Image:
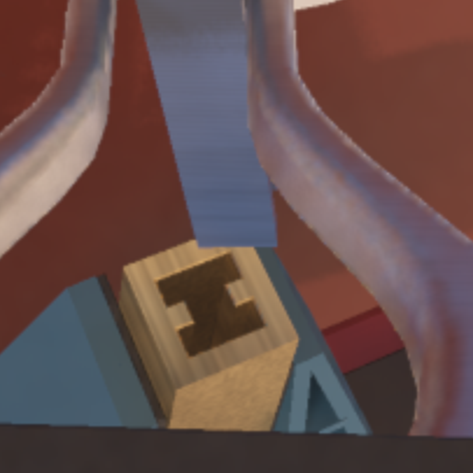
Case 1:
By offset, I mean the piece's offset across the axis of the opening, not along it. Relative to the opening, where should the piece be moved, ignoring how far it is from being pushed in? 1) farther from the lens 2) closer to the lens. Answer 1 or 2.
2
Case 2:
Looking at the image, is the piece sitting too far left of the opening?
No
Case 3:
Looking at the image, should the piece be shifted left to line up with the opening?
Yes
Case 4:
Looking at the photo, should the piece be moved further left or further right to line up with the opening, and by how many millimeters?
Further left, 0.7 mm
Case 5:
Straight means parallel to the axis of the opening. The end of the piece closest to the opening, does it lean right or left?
It leans right.
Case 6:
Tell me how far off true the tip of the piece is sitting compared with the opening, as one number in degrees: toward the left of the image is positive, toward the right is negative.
-9.5°
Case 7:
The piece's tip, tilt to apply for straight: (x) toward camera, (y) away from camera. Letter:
x
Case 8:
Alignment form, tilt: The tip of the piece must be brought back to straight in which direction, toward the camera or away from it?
The tip must be brought back 6.9° toward the camera.
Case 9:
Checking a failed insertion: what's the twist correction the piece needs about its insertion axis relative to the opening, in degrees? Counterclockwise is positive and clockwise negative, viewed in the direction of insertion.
25.6°
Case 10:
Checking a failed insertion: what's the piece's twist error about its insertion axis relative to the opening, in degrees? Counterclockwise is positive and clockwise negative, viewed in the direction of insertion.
-25.6°
